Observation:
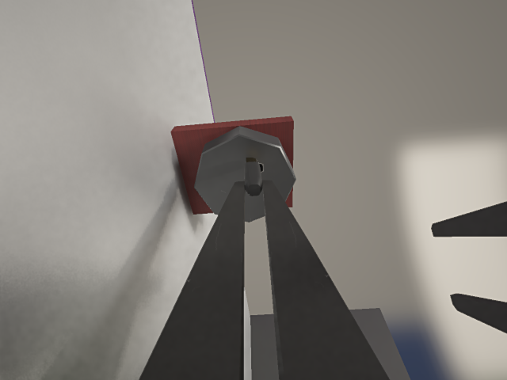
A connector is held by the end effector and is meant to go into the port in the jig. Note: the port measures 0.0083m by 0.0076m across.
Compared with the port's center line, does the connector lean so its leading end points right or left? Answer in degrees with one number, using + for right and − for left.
-2
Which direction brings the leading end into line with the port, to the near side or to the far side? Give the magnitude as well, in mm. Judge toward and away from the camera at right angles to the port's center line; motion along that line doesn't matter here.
Far side, 6.3 mm
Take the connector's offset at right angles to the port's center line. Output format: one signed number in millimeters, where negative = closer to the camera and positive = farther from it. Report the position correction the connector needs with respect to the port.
6.3
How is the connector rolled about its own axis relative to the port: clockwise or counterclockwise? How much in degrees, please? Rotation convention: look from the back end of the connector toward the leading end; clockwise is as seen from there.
Clockwise, 2 degrees
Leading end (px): (251, 162)
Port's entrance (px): (257, 168)
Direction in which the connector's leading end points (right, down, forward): [-0.05, -0.54, 0.84]
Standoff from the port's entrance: 1.6 mm
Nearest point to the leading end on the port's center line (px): (258, 169)
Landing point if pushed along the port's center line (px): (251, 161)
